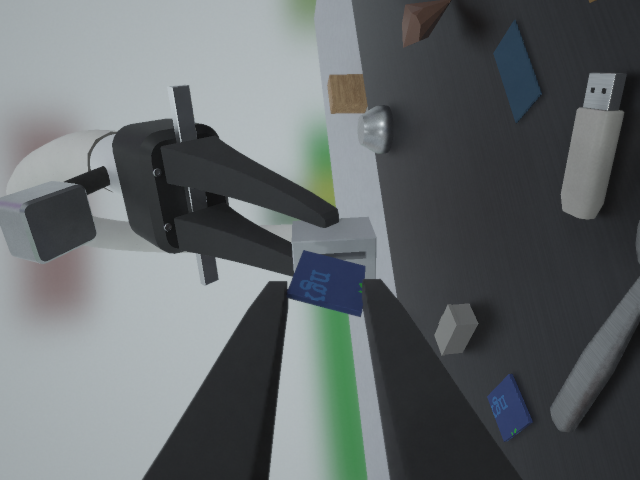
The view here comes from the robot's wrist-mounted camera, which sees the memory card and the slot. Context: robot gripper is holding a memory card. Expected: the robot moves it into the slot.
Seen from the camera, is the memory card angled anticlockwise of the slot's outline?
No
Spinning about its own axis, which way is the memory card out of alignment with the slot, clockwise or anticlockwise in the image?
It's out clockwise.
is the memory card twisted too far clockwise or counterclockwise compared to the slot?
clockwise
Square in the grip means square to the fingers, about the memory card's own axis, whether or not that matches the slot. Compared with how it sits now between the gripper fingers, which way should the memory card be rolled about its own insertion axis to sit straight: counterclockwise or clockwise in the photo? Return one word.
counterclockwise
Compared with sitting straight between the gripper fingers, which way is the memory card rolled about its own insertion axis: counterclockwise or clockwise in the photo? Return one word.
clockwise
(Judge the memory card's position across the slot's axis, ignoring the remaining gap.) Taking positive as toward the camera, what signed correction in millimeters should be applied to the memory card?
-4.1 mm
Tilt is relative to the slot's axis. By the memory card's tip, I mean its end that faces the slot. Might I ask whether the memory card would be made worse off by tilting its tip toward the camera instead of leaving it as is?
No
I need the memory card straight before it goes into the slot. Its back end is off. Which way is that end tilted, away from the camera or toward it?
Toward the camera.
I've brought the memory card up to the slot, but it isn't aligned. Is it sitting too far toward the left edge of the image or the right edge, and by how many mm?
The left edge, 0.7 mm
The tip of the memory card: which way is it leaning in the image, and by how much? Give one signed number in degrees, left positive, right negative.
-9°
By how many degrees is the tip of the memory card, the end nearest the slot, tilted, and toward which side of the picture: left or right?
9° to the right
